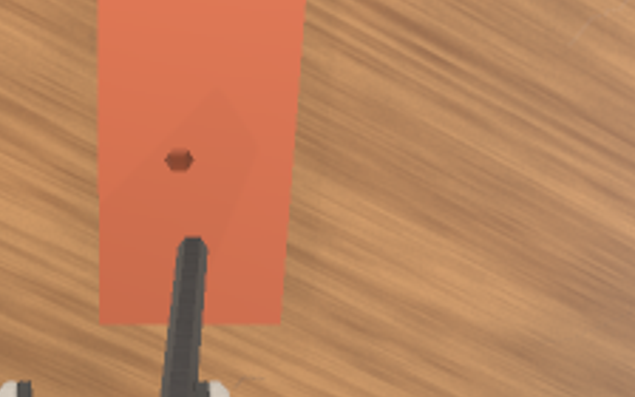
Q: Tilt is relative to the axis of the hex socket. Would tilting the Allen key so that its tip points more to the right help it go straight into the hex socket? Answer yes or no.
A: no
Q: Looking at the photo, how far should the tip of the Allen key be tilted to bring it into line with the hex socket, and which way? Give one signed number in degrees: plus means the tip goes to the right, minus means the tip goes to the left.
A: -6.2°
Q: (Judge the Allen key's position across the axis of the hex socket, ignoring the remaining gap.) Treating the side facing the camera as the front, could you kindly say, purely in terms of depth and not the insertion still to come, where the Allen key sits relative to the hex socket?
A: In front of it
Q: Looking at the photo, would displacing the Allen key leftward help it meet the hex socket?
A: Yes
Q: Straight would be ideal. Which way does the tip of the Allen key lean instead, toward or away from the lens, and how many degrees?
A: Away from the lens, 2.7°
